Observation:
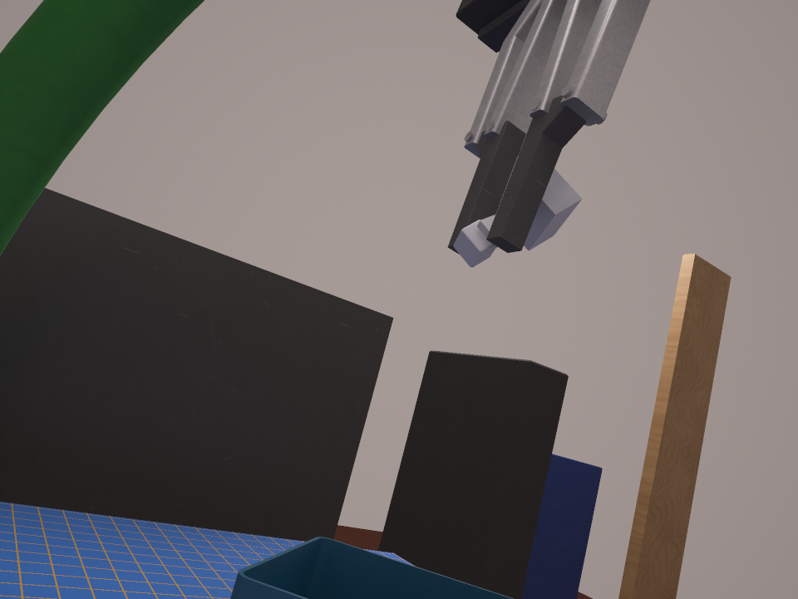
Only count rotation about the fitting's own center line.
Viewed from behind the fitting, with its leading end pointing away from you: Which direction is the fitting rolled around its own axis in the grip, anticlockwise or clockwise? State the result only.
clockwise

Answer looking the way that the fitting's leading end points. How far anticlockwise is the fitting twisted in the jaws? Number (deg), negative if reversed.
-29

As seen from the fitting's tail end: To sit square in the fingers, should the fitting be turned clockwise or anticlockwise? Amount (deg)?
anticlockwise, 29°

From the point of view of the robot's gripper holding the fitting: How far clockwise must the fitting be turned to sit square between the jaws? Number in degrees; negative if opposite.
-29
